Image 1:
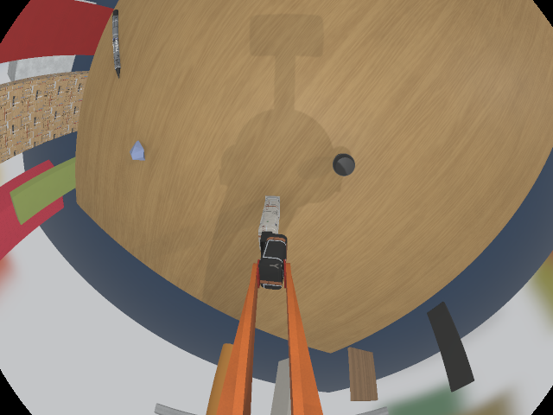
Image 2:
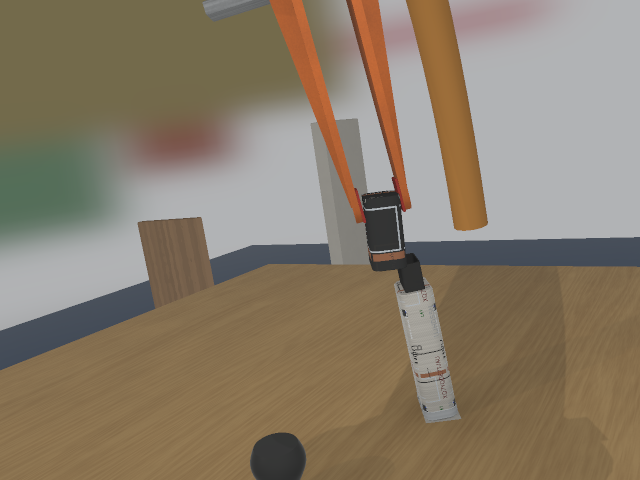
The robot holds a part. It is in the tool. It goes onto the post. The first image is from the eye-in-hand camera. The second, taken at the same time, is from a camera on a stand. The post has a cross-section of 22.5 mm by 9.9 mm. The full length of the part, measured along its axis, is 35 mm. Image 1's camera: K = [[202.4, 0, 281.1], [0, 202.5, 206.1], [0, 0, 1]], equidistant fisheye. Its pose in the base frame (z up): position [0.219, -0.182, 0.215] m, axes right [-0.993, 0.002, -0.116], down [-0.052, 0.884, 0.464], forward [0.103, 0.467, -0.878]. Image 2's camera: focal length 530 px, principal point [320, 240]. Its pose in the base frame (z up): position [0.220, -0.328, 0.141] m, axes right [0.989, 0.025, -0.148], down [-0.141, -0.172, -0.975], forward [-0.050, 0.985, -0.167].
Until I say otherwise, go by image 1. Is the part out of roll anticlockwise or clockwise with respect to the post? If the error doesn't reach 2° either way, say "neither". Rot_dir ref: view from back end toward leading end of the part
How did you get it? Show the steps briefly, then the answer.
Across its leading end, its midline runs from [268, 246] to [287, 248]
Matched to the post, that would run from [268, 246] to [287, 248]
So it's rolled about 0°
So: neither
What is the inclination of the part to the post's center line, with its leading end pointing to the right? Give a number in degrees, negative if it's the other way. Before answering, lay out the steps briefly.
Leading end at [277, 247]
30 mm back along its center line: [271, 272]
If it were straight, that would be at [275, 272]
The difference has a component of 3.9 px to the left
At about 1.35 px/mm, that's 3.9 / 1.35 = 2.9 mm
Its back end leans asin(2.9 / 30) = 6° that way, so its leading end points to the right
So: 6
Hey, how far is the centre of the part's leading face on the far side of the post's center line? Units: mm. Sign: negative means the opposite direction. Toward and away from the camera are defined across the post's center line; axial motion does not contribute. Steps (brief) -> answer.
Image 1: leading end at [277, 247], post at [266, 250]
Image 2: leading end at [387, 263], post at [406, 259]
Let g be the gap along the axis, d the offset away from image 1's camera, and s the offset to the right in image 1
s ≈ 9.5 mm
In image 1 it looks -4.1 mm out along the axis: 0.65 g + 0.76 d - 0.03 s = -4.1
In image 2 it looks -0.3 mm out along the axis: 0.97 g + 0.23 d + 0.01 s = -0.3
Solving: g = 1.0 mm, d = -5.9 mm
So: -5.9
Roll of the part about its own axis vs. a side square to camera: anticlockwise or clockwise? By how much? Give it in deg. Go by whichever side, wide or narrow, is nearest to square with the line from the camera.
11° anticlockwise
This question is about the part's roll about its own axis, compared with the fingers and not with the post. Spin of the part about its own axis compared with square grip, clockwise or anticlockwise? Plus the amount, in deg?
0°
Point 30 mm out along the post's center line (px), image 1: [262, 275]
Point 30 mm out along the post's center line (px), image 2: [394, 200]
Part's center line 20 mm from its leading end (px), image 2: [383, 223]
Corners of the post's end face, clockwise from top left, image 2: [394, 256], [413, 252], [420, 261], [399, 266]
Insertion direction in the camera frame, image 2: [0.23, 0.96, 0.16]
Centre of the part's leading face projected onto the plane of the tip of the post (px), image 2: [387, 265]
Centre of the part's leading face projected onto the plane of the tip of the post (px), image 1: [277, 246]
